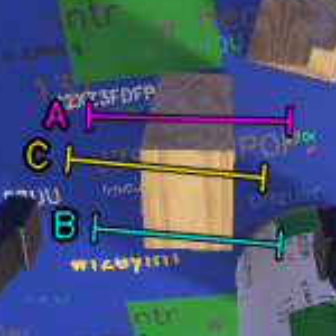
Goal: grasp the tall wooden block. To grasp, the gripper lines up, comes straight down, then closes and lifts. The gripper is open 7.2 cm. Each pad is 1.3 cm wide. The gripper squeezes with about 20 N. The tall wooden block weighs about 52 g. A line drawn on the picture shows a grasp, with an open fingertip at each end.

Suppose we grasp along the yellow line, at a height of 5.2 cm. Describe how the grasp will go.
It's held firmly, and lifts cleanly.
